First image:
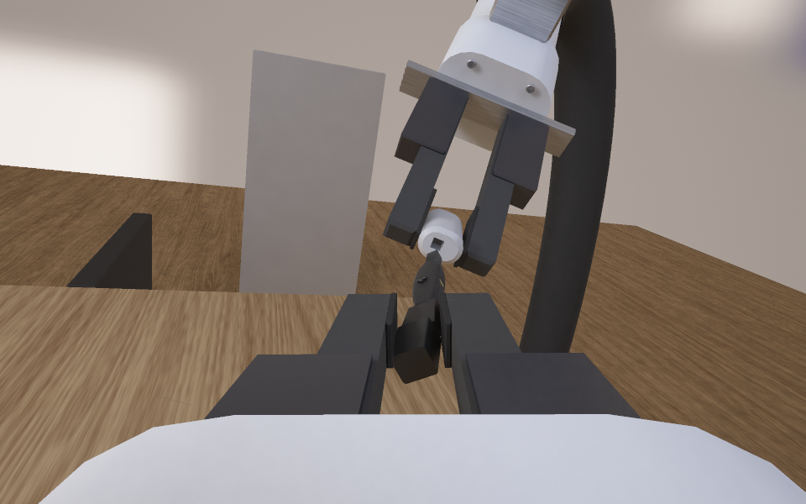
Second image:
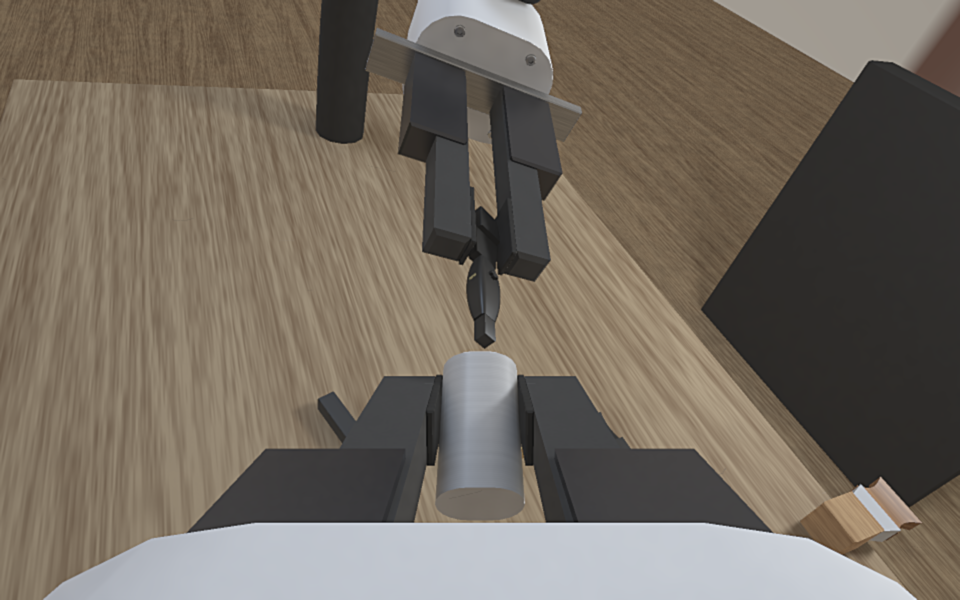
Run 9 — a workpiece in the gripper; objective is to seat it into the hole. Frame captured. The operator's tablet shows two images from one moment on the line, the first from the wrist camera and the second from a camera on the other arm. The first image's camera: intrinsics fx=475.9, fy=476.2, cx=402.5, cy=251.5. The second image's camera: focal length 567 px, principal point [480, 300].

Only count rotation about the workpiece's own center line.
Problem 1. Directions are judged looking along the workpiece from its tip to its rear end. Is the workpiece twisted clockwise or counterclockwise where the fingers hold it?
Clockwise
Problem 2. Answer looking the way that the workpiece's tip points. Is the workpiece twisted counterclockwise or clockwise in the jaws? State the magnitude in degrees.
26 deg counterclockwise
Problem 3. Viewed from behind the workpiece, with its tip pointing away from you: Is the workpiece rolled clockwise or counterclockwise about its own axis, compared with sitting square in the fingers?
Counterclockwise
